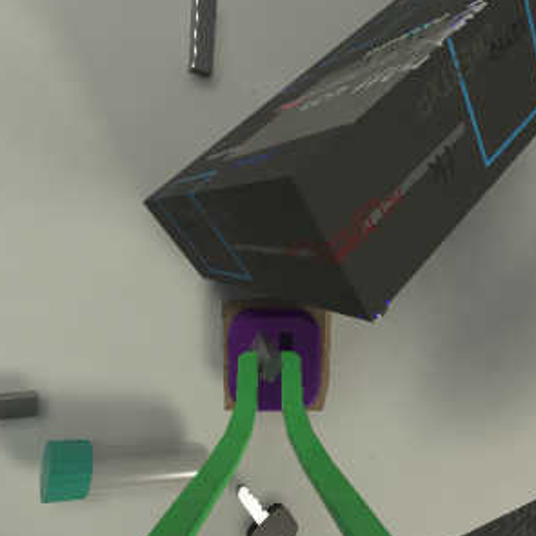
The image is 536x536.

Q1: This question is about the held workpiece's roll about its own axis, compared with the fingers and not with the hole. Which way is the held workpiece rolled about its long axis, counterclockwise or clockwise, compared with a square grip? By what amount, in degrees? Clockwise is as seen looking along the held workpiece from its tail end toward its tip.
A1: 29° clockwise

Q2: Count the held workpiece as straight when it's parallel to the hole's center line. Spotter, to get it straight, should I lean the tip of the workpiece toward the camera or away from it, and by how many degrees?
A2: Away from the camera, 6°

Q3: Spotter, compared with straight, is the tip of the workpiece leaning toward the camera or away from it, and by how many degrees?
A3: Toward the camera, 6°

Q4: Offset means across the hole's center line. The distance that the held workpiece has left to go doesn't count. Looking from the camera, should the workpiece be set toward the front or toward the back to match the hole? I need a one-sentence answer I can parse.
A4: It should be set toward the back.

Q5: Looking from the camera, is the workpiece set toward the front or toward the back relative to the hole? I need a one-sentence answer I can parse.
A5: It is set toward the front.

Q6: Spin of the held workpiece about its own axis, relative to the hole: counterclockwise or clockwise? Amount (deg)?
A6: 29° clockwise

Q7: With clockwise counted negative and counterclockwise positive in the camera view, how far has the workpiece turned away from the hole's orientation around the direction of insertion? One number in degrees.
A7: -29°

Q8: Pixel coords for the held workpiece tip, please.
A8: (260, 341)

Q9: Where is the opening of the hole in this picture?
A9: (286, 341)

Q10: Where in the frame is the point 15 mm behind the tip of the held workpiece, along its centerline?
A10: (266, 358)

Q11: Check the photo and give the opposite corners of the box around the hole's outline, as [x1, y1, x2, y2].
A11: [279, 332, 292, 351]

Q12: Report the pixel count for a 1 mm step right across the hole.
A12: 2.6

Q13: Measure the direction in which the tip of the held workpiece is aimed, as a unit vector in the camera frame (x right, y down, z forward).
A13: [-0.15, -0.29, 0.94]

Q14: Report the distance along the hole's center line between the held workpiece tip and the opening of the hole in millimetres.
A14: Hard to tell from this far: roughly 6 to 23 mm. A closer look would settle it.

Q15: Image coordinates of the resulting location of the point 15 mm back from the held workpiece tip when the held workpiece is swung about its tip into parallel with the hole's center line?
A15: (259, 354)

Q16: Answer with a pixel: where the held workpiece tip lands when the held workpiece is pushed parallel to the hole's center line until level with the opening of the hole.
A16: (261, 334)

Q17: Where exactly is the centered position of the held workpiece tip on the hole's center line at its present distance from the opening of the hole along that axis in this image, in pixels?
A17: (287, 349)
